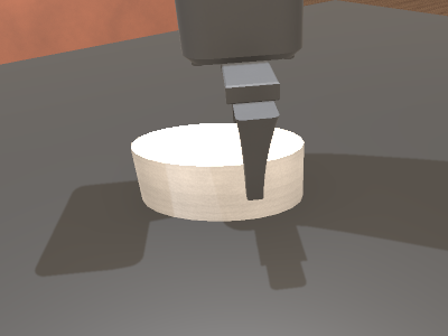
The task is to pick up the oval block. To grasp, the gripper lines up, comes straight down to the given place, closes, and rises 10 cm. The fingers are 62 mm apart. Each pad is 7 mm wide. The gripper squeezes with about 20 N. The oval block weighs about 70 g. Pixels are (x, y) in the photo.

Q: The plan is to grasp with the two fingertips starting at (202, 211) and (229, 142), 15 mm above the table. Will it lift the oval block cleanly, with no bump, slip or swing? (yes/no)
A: yes
